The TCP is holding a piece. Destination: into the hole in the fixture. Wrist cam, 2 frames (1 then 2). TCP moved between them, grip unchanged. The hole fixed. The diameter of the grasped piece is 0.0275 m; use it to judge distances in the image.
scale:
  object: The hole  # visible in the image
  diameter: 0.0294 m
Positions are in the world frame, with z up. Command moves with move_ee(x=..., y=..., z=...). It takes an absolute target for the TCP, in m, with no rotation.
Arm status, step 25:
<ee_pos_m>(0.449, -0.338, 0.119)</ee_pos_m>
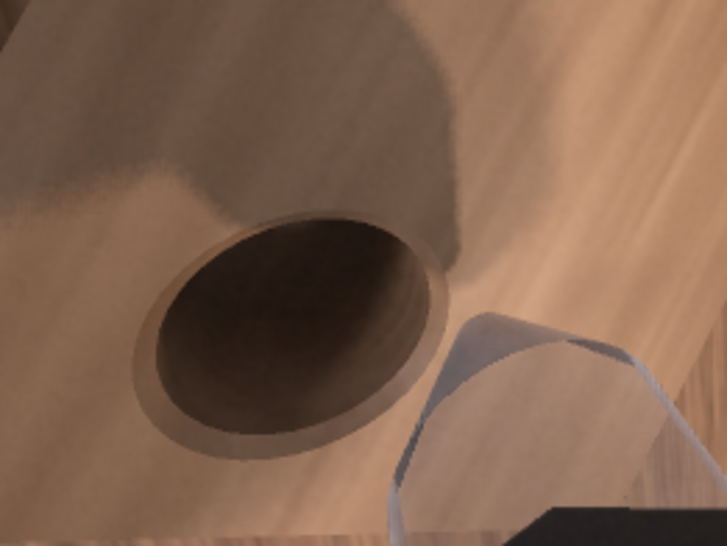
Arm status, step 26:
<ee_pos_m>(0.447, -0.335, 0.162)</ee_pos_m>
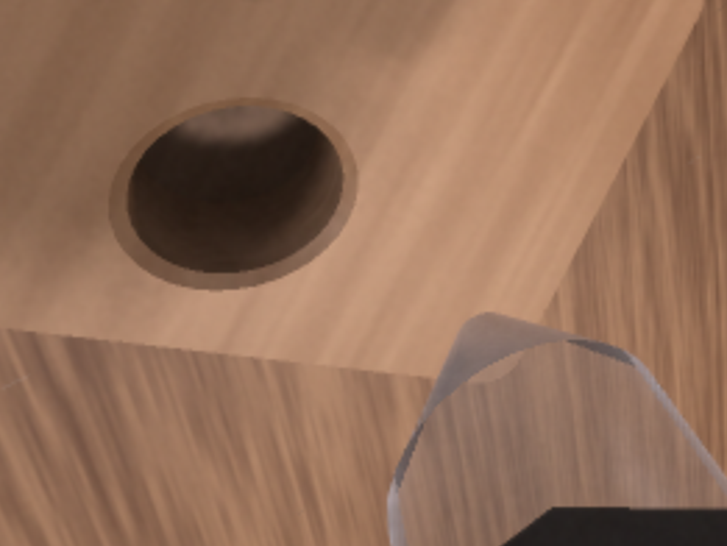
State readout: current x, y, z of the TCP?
(0.447, -0.335, 0.162)
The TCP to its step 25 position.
move_ee(x=0.449, y=-0.338, z=0.119)
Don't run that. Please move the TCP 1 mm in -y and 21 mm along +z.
move_ee(x=0.447, y=-0.336, z=0.183)
